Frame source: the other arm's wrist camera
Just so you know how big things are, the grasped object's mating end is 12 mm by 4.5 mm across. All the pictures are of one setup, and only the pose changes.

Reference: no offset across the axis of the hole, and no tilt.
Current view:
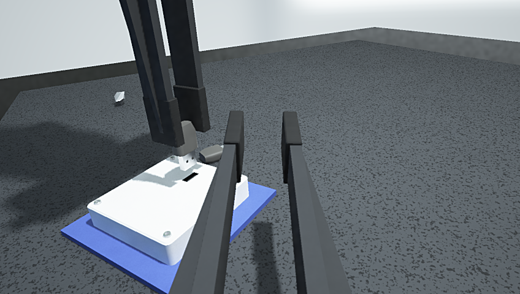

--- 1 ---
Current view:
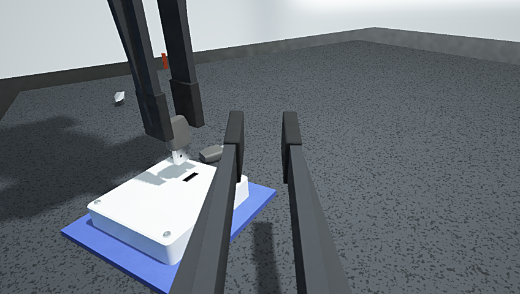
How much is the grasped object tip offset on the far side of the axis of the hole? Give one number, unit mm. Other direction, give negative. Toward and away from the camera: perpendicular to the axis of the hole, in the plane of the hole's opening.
+3.3

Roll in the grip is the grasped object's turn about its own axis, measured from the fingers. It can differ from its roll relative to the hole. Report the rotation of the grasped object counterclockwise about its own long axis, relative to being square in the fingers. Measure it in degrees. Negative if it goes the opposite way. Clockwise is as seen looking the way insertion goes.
+8

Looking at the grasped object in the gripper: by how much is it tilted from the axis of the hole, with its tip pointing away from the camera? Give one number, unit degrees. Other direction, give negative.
+1

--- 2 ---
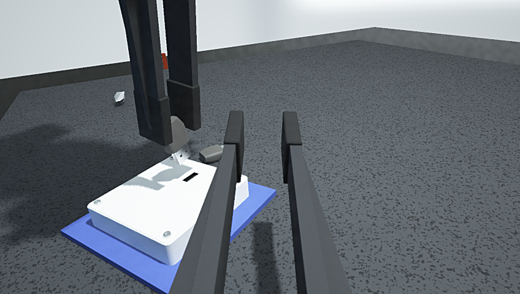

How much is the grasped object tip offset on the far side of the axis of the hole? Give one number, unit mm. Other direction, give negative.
+2.4

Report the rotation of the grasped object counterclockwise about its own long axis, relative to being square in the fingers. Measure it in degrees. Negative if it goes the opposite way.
0

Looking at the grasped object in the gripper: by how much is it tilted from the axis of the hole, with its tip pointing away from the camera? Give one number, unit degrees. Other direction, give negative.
+10

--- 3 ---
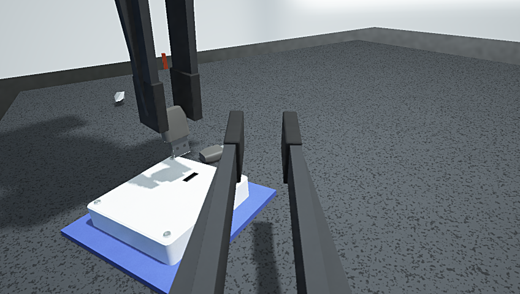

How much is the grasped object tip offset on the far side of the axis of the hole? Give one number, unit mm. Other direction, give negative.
-3.5

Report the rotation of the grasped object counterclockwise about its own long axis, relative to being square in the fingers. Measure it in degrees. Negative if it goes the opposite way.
0

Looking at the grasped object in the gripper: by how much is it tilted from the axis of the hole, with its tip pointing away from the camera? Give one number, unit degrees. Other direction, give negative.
-4

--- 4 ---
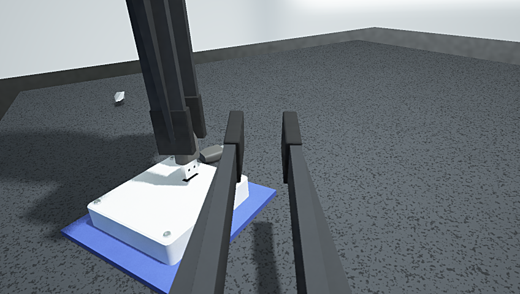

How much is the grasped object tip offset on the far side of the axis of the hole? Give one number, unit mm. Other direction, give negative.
+0.2

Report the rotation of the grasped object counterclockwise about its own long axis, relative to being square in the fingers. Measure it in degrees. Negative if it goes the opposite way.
-25

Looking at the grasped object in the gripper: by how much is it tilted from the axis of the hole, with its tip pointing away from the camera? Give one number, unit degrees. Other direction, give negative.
0

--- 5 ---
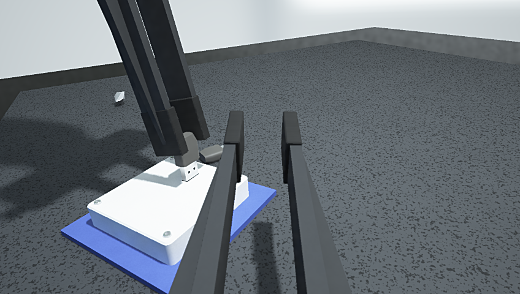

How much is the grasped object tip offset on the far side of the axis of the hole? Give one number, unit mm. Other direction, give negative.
+0.2

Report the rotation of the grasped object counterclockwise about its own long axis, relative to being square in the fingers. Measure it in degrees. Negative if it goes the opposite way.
-7

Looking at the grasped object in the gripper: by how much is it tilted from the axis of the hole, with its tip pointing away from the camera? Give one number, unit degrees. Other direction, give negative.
0

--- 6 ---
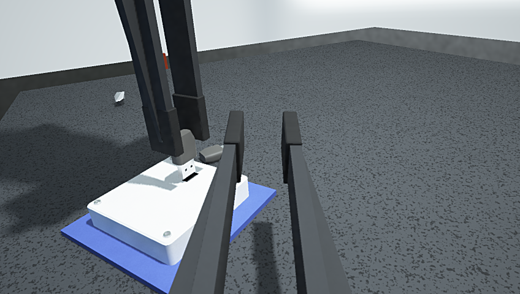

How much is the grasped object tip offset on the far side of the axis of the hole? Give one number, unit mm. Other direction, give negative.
-1.6

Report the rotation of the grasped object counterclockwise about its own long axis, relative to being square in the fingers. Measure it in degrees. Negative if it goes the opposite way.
0

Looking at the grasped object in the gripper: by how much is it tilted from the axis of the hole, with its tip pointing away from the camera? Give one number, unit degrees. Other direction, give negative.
+2

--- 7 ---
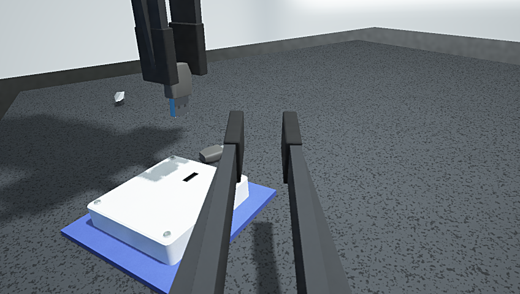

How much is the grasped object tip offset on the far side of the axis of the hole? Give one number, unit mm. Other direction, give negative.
-2.2

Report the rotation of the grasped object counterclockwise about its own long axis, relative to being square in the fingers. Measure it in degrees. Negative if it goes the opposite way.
0

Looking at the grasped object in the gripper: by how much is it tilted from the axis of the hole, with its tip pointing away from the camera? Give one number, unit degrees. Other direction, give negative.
-2
